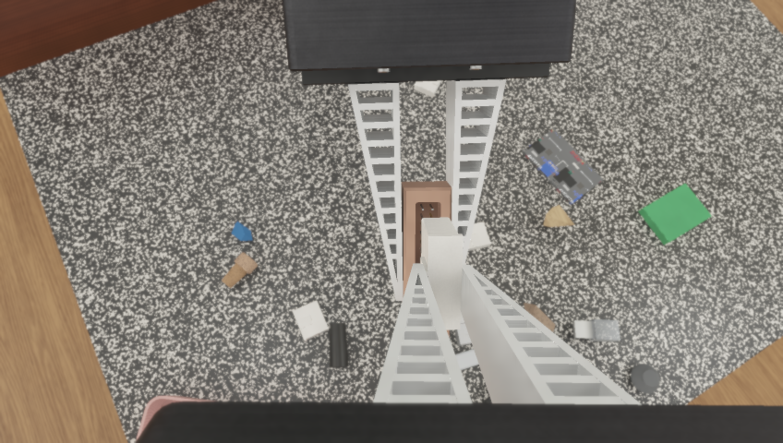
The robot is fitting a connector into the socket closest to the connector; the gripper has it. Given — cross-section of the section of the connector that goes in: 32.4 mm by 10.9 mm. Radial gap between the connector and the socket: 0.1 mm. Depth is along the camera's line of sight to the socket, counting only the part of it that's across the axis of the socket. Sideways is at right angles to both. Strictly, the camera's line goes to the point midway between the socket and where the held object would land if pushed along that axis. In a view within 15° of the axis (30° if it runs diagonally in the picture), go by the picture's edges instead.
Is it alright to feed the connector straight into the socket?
Yes. It's lined up and straight, so slide it straight in.

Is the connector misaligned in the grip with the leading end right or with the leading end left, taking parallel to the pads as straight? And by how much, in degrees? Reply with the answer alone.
0°

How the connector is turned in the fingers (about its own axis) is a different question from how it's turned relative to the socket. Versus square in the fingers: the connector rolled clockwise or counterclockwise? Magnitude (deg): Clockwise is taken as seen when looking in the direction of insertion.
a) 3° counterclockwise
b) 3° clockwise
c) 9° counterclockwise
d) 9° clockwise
a

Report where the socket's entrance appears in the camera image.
[427, 238]

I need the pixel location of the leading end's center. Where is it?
[435, 257]

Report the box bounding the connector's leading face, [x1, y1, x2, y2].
[420, 217, 449, 296]

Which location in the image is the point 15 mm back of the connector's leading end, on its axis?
[440, 271]

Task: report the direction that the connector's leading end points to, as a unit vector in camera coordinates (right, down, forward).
[-0.03, -0.26, 0.96]

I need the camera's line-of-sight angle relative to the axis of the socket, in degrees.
18

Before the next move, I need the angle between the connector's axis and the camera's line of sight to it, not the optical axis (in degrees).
21

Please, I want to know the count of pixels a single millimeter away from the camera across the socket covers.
2.2

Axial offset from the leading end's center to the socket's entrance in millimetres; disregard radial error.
25.6 mm

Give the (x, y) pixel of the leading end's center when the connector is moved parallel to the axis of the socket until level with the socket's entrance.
[427, 238]

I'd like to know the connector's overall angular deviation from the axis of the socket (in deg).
0
